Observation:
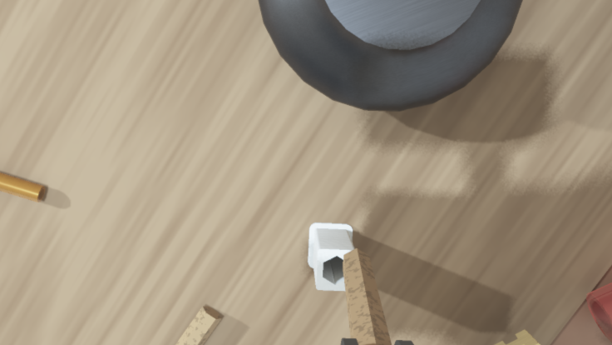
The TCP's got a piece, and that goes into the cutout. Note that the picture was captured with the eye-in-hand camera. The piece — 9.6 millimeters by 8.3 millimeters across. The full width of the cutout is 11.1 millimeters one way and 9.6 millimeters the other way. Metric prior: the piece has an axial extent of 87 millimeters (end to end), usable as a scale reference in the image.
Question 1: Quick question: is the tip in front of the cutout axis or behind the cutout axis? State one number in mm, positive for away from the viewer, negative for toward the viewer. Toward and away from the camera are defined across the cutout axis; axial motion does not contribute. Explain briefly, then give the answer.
Tip at x=355, y=262, cutout at x=336, y=270
Gap along the axis ≈ 20.6 mm
Pushed straight in, it lands at x=350, y=246
Its miss has a component of 18.4 px toward the viewer
Scale that way ≈ 2.67 px/mm
Offset = 18.4 / 2.67 = 6.9 mm
=> -6.9
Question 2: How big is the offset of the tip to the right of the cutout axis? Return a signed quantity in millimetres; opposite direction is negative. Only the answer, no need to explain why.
7.4
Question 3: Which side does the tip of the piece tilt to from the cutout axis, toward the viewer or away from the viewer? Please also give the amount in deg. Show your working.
If it were straight, the piece would be seen about 16° from end-on
It's seen about 18° from end-on
Its tail end leans 18 - 16 = 2° away from the viewer, so its tip points toward the viewer
=> toward, 2 degrees
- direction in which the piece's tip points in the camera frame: [0.03, -0.24, 0.97]
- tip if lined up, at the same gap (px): x=340, y=287
